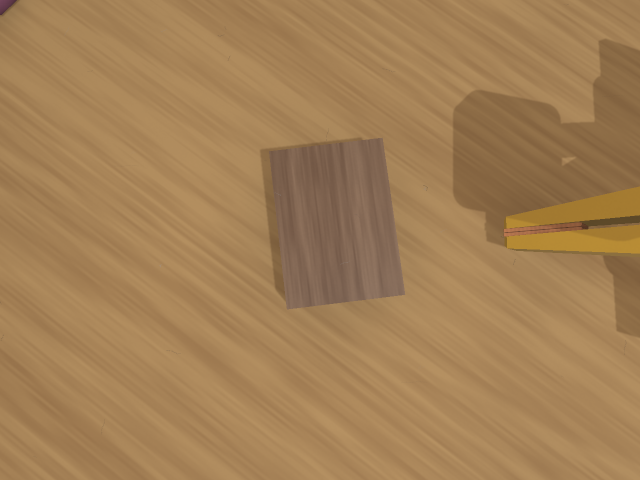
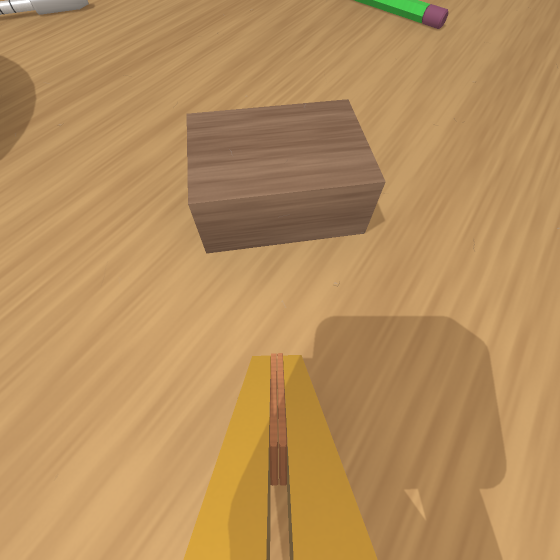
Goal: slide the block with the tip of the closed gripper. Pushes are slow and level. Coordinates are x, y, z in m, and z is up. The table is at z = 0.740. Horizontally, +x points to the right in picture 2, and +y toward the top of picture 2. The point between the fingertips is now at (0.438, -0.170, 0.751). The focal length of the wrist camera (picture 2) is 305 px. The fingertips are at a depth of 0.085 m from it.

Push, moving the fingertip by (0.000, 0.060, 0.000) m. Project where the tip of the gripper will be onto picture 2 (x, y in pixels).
(277, 205)

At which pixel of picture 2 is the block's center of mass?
(278, 175)

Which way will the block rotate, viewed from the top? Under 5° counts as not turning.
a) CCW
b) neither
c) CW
b
